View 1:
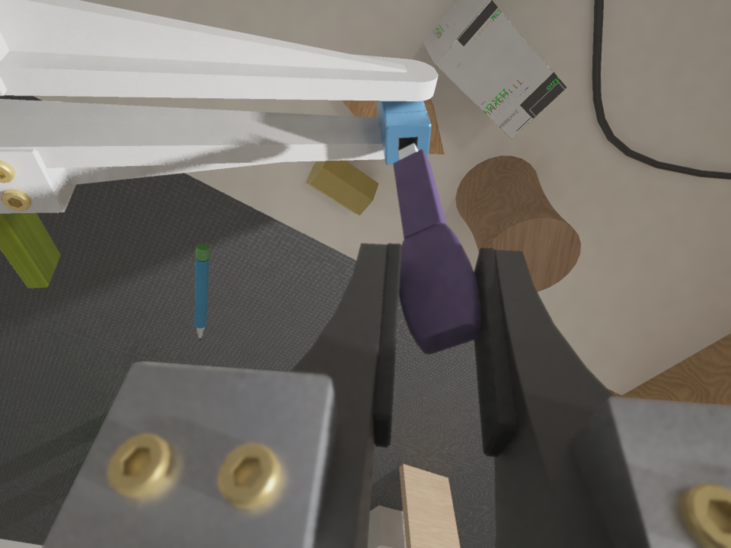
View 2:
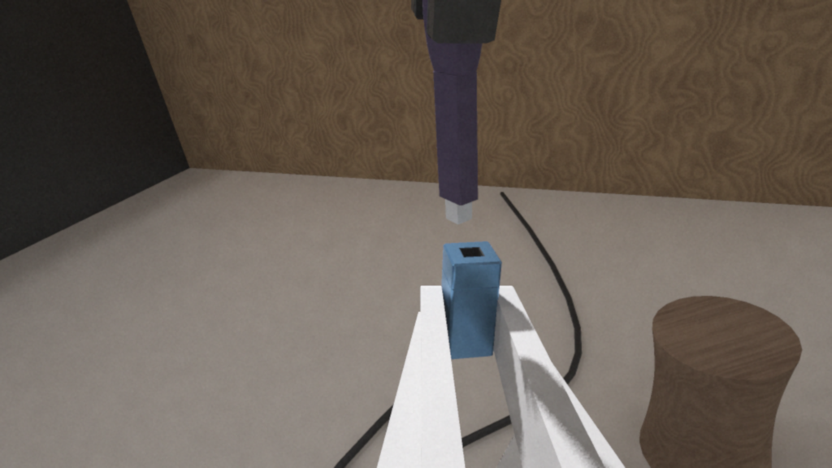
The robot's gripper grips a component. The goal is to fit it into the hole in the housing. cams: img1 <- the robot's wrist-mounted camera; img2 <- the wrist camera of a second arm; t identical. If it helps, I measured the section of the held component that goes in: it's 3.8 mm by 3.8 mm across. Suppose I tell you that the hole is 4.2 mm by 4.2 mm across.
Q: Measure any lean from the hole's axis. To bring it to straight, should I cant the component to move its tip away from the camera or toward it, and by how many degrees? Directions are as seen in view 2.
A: Tip toward the camera, 3°
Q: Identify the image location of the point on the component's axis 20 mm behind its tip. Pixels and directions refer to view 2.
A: (456, 122)
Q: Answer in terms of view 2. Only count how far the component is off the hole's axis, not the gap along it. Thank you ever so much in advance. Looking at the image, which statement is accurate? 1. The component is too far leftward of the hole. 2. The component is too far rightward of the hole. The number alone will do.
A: 1
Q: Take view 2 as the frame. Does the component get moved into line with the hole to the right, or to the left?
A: right
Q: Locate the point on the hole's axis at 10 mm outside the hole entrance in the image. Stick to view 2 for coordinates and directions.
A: (474, 208)
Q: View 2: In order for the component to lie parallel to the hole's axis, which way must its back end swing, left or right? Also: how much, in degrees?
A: 4 degrees right
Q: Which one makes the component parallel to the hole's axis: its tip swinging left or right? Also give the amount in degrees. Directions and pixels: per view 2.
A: 4 degrees left
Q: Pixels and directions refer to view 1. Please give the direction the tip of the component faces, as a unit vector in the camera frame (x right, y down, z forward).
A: [-0.03, -0.70, 0.71]
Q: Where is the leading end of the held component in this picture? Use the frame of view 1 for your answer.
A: (409, 153)
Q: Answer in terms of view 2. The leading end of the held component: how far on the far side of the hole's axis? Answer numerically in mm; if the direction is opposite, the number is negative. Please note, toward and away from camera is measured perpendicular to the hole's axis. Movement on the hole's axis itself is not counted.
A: -1.7
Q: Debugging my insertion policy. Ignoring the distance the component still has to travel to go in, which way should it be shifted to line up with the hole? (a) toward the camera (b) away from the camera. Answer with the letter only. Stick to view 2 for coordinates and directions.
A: b
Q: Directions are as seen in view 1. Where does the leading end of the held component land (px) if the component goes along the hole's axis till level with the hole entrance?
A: (404, 133)
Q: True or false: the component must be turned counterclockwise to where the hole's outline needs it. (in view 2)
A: False
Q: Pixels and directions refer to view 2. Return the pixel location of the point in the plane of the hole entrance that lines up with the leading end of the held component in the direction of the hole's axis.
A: (457, 254)
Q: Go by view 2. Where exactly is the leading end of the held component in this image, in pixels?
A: (459, 219)
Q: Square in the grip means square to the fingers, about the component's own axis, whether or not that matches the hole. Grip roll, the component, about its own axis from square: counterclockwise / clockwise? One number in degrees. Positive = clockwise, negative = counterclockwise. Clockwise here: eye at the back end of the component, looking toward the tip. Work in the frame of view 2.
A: -28
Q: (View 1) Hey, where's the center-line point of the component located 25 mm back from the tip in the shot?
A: (424, 224)
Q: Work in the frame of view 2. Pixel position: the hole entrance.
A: (471, 252)
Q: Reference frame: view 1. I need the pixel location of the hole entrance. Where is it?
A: (407, 145)
